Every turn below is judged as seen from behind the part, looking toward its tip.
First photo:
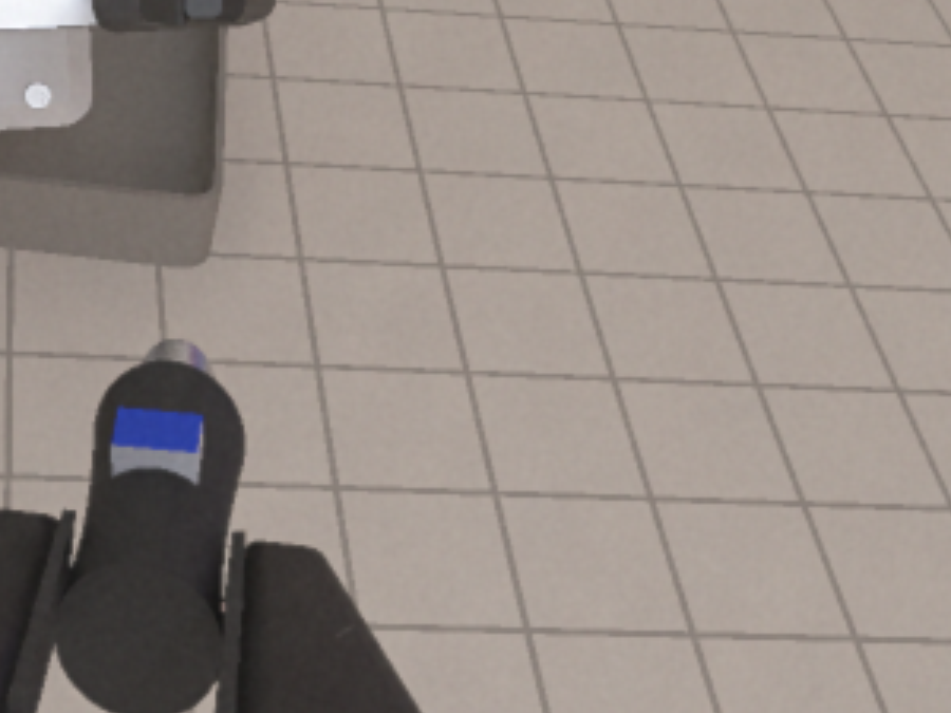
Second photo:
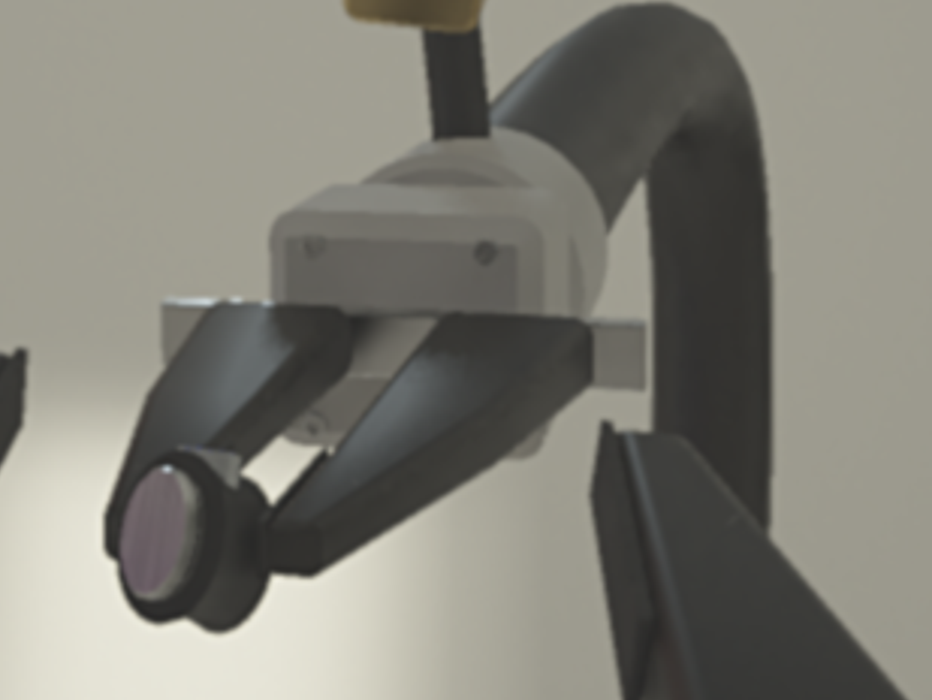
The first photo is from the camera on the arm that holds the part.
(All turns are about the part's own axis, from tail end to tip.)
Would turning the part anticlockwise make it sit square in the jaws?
no
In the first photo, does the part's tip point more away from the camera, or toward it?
away
